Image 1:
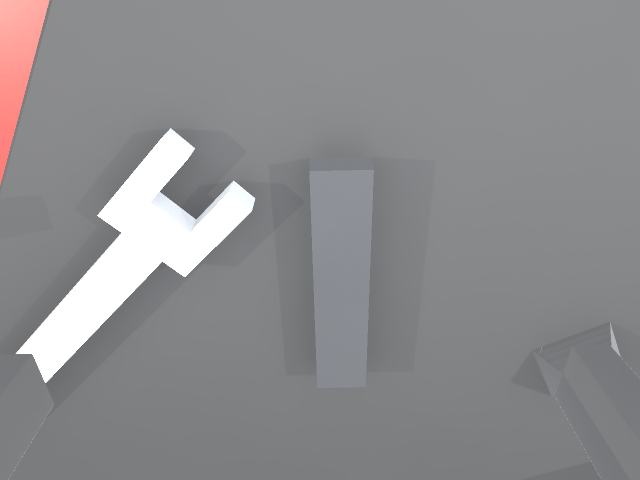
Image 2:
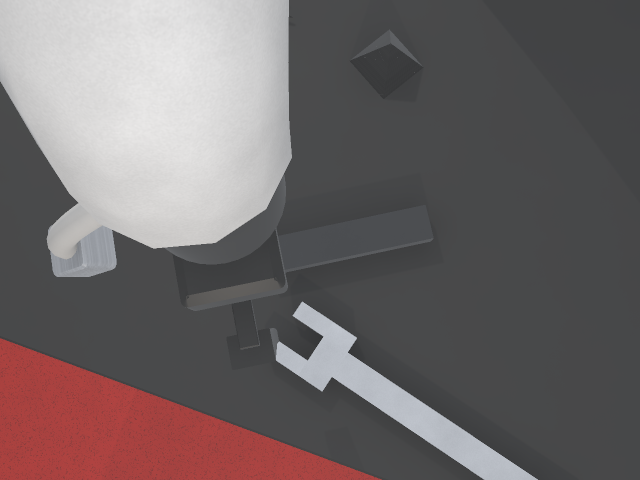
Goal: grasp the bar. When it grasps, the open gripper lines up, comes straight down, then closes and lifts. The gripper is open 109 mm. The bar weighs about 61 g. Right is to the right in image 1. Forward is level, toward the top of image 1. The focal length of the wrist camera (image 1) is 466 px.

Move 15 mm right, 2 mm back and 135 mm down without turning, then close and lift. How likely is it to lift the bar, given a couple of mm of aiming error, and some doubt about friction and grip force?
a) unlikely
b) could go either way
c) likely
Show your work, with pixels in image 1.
Open fingertips: (225, 161) and (460, 158)
Their height above the table: 9 mm
Way in: clear.
The fingers overlap it by 8 mm from their tips.
Width at the pads: 28 mm
Once gripped, the pads press on it head-on.
Weight: about 61 g
Center of mass: (340, 285), 68 mm horizontally from the middle of where it's gripped
The pads can hold that.
Answer: c

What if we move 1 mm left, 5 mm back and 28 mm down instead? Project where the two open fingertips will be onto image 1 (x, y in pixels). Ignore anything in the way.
(98, 312) and (505, 306)

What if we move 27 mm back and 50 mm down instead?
(143, 324) and (473, 319)
